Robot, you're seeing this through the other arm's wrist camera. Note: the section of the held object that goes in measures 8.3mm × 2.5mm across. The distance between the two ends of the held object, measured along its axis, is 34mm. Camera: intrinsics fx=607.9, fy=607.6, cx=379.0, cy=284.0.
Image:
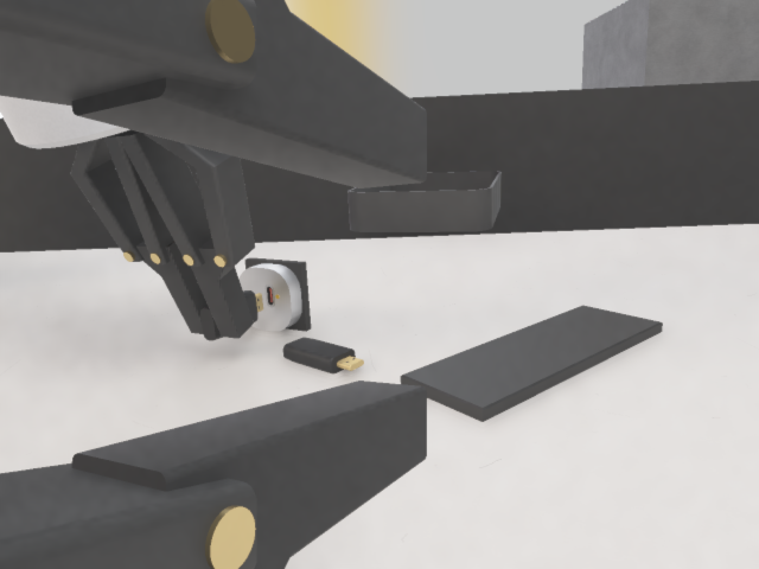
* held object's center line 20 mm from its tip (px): (231, 314)
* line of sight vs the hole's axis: 41.4 deg

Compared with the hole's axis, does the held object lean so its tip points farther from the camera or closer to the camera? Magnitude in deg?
0.5 deg farther
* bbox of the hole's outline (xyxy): [266, 286, 273, 305]
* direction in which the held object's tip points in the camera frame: [0.45, -0.25, 0.85]
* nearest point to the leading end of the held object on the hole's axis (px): (264, 298)
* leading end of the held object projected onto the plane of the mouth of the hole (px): (266, 299)
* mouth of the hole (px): (270, 295)
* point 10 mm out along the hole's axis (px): (256, 301)
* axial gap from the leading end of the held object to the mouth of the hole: 4.2 mm

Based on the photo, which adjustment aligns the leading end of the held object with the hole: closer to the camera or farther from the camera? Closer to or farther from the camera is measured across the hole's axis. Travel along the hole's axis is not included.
closer

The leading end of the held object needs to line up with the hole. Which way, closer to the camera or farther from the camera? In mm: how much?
2.6 mm closer
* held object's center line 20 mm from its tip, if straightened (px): (231, 314)
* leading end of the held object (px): (260, 301)
